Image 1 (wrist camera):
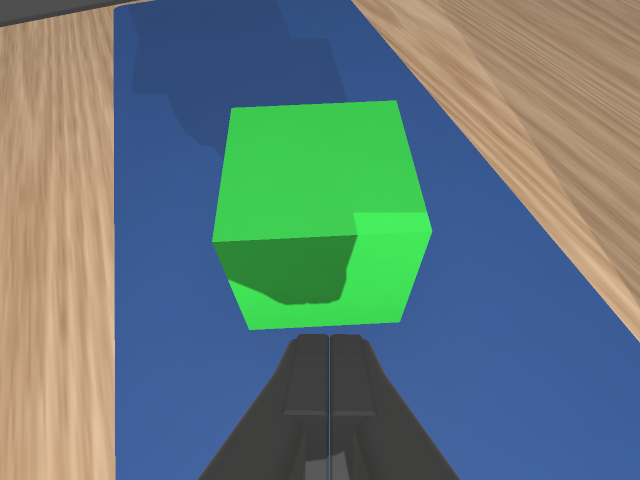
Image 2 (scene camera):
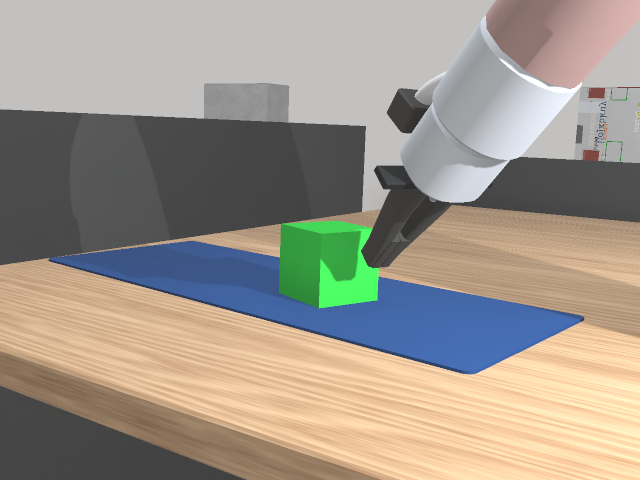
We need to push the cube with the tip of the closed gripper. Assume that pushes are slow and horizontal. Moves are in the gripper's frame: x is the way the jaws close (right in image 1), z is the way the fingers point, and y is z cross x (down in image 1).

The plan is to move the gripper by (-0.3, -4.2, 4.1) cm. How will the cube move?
It slides along with almost no turn.
